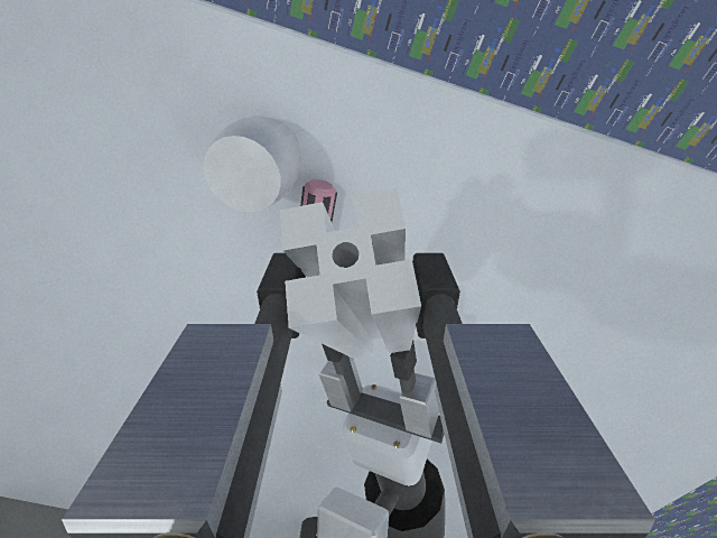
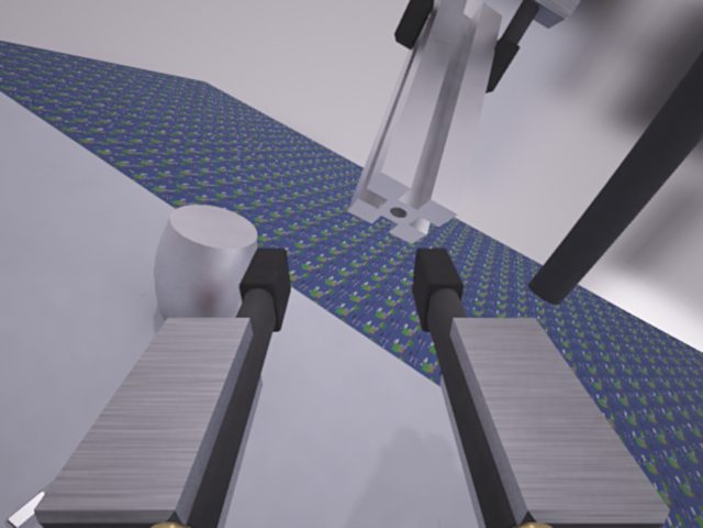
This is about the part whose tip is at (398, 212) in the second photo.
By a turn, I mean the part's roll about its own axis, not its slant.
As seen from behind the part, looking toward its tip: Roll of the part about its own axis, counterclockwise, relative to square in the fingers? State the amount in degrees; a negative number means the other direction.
8.1
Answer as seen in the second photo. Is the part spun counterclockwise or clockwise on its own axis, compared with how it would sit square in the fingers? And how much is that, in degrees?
Clockwise, 8.1°
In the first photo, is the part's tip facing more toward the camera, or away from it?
Away
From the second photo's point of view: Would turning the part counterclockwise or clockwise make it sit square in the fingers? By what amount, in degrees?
Counterclockwise, 8.1°
